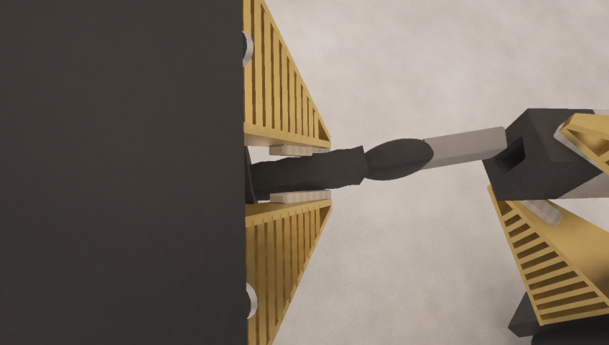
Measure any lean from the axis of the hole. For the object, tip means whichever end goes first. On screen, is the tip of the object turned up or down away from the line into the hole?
up
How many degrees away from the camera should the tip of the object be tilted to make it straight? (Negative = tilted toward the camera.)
5°
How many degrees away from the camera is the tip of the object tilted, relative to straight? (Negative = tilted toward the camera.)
-5°
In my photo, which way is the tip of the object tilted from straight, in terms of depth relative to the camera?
Toward the camera
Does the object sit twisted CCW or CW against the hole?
It sits twisted 11° CW.
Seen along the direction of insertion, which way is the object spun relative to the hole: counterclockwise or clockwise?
It's spun clockwise.
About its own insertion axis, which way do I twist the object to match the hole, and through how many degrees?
Counterclockwise, through 11 degrees.
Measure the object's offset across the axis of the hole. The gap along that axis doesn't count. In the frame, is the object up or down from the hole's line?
It's up from the line in the frame.
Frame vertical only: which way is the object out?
Toward the top
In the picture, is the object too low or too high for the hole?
It's too high in the picture.
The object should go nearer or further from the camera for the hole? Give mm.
Nearer, 1.4 mm.
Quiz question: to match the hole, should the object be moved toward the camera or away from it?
Toward it
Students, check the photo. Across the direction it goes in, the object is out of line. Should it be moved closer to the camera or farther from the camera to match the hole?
Closer
